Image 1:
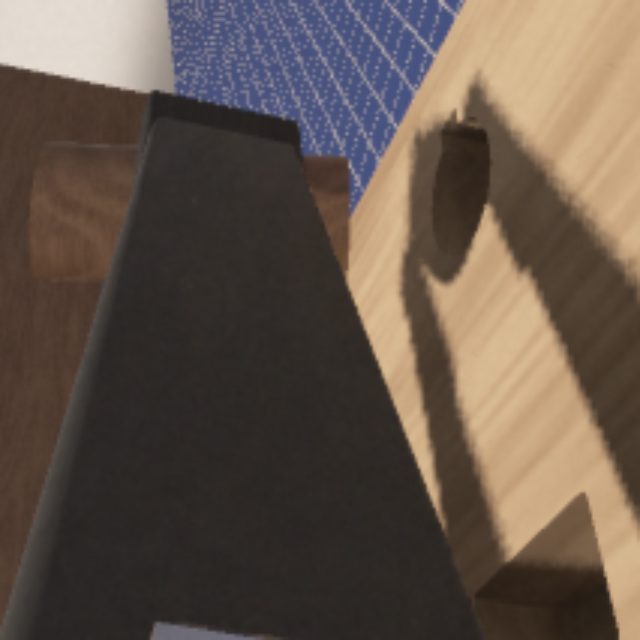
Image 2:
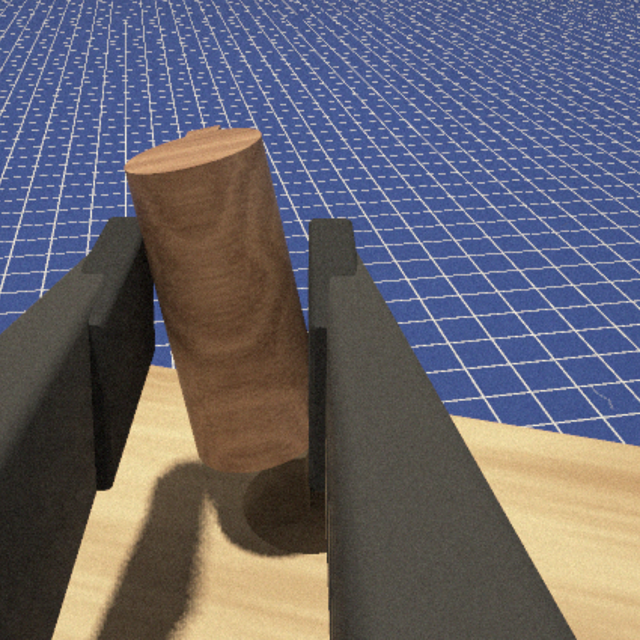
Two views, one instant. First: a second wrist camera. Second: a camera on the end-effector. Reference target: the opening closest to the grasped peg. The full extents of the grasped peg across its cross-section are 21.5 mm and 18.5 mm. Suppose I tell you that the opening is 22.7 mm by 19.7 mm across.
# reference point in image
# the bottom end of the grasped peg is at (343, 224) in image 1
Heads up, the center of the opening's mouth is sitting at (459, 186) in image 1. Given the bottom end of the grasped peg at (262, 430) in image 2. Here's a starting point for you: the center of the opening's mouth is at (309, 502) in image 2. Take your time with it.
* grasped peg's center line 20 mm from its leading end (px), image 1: (196, 217)
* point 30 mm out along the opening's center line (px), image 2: (311, 319)
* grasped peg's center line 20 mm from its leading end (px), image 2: (229, 297)
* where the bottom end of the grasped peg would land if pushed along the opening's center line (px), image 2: (262, 524)
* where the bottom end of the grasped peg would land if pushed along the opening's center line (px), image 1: (450, 244)
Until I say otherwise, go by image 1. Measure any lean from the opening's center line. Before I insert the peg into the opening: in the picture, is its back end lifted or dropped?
Dropped
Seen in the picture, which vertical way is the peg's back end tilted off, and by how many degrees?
Down, 8°
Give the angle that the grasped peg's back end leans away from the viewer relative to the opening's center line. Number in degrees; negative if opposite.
11
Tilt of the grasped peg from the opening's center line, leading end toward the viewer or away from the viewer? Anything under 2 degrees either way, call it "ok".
toward
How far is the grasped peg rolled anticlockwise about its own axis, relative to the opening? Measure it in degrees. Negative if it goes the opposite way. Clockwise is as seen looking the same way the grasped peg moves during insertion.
15
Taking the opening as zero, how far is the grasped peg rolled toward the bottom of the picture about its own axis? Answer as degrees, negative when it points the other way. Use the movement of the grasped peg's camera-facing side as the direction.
-15
